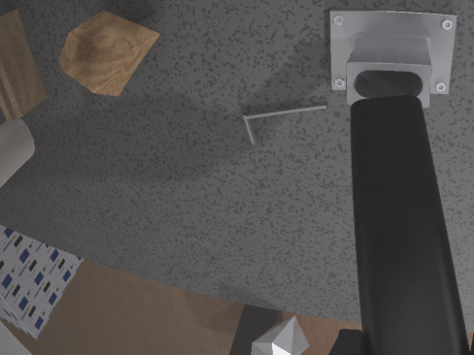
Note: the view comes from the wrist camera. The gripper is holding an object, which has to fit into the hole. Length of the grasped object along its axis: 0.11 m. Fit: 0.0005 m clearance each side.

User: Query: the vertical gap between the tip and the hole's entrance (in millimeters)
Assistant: 16.4
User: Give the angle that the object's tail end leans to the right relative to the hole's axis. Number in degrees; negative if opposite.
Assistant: 9
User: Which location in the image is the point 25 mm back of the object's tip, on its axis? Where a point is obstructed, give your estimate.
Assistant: (391, 154)
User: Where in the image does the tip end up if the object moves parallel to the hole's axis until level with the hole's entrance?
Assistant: (387, 93)
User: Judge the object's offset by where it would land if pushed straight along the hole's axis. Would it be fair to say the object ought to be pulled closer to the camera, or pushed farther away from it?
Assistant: pulled
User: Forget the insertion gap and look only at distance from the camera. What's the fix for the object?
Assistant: Move it toward the camera.
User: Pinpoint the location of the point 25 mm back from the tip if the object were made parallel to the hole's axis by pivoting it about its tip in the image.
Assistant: (382, 136)
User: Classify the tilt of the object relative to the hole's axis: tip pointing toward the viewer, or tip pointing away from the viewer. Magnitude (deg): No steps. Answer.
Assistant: 19 degrees toward
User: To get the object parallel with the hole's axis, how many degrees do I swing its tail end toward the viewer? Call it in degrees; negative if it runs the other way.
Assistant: 19
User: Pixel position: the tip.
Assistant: (385, 108)
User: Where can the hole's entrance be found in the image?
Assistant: (388, 85)
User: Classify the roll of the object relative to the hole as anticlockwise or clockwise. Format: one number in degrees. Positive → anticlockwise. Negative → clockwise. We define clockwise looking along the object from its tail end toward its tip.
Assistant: 4
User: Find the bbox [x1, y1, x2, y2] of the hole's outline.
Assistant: [354, 70, 422, 100]
